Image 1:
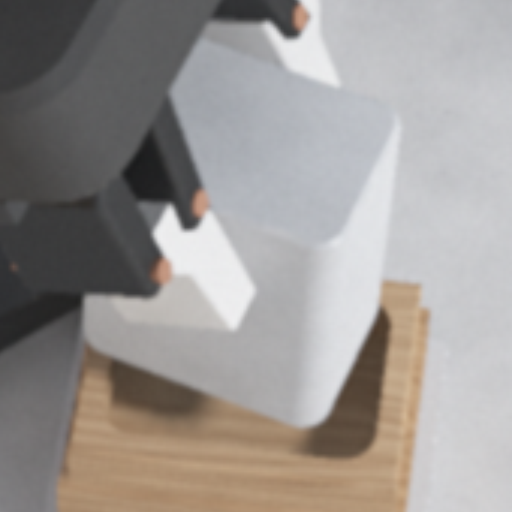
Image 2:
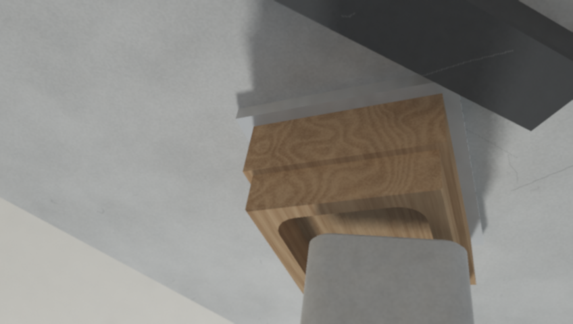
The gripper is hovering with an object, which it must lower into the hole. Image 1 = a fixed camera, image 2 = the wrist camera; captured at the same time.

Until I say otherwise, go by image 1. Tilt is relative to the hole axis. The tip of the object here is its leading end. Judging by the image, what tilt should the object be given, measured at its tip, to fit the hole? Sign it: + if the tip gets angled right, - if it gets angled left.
2°

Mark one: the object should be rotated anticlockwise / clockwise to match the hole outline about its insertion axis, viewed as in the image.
anticlockwise

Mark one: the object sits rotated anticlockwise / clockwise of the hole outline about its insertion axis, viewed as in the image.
clockwise

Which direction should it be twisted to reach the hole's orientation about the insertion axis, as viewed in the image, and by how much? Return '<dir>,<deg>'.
counterclockwise,15

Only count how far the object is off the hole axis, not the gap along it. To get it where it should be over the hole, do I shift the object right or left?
right

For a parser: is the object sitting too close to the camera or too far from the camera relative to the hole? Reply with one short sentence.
It is too far from the camera.

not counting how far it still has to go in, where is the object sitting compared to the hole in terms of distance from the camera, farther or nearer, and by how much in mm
farther, 5 mm
